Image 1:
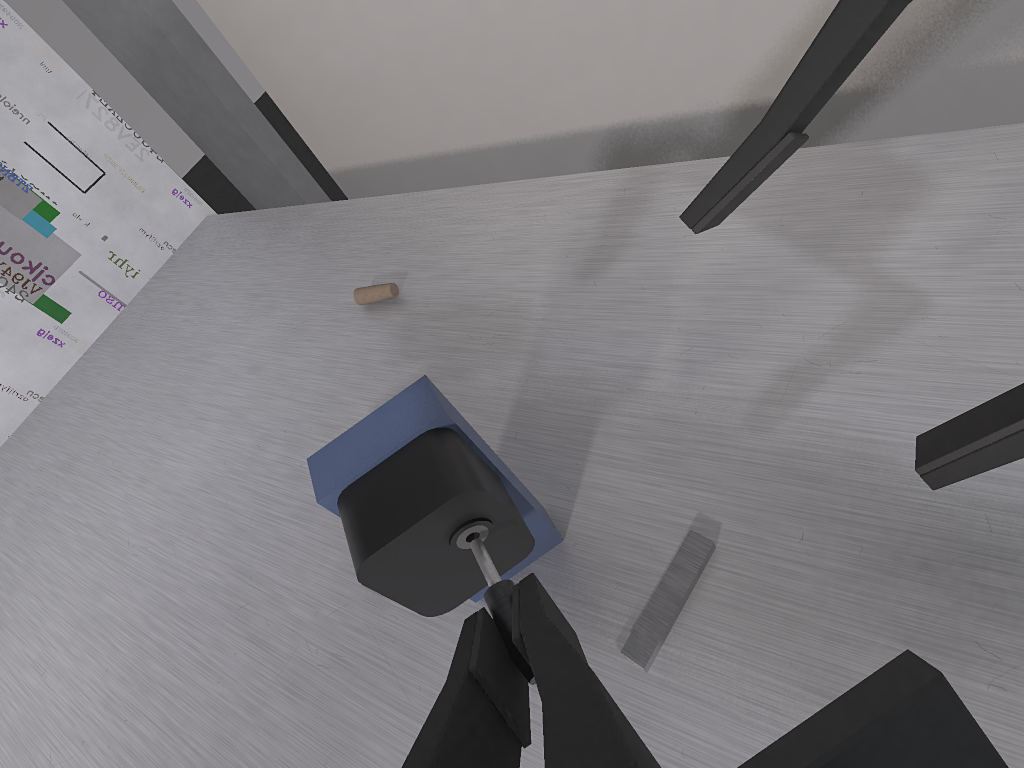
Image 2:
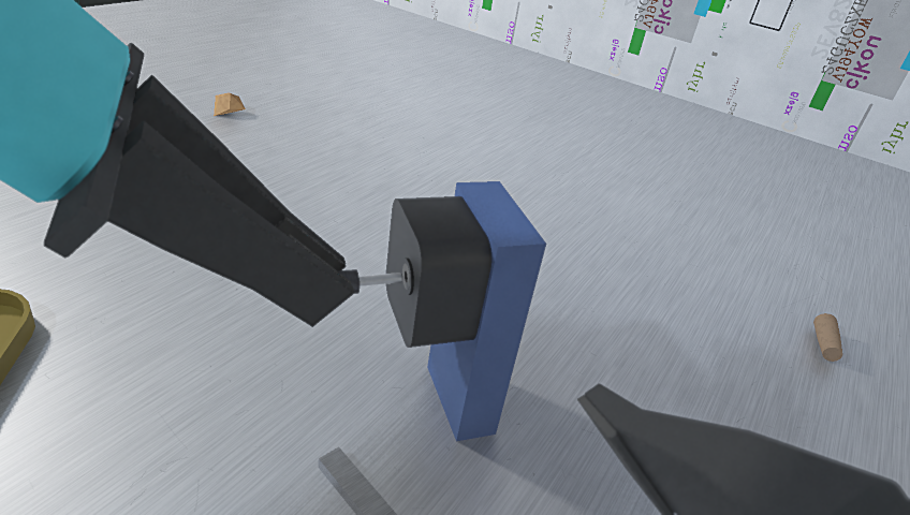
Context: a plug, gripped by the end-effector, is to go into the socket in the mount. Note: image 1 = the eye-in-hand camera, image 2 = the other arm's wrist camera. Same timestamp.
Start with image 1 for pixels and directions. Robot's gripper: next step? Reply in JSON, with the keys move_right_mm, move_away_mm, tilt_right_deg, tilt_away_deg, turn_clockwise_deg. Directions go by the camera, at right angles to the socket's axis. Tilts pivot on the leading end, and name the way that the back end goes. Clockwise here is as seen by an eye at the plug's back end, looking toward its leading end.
{"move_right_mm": -0.1, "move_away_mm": -0.1, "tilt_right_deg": 0, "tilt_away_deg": 0, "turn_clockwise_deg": 0}
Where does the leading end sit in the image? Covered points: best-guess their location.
(475, 541)
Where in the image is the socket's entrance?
(472, 537)
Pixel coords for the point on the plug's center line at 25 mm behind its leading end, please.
(509, 611)
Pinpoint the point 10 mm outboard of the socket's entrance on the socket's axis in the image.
(485, 563)
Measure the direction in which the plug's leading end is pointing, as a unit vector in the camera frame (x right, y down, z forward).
[-0.42, -0.59, 0.69]
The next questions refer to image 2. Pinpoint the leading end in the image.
(402, 277)
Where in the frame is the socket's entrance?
(406, 276)
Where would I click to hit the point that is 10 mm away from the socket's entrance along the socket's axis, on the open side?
(381, 278)
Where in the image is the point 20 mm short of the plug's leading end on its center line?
(352, 281)
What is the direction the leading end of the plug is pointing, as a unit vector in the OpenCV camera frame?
[0.94, -0.08, 0.33]
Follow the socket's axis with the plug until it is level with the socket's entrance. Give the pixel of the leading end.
(406, 277)
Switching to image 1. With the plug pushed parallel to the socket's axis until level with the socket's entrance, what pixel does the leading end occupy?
(473, 537)
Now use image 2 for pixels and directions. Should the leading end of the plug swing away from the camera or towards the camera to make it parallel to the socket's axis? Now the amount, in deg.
0°
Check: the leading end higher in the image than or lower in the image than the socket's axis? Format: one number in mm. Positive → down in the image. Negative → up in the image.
0.1
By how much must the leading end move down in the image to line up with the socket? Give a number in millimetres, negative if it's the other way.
-0.1
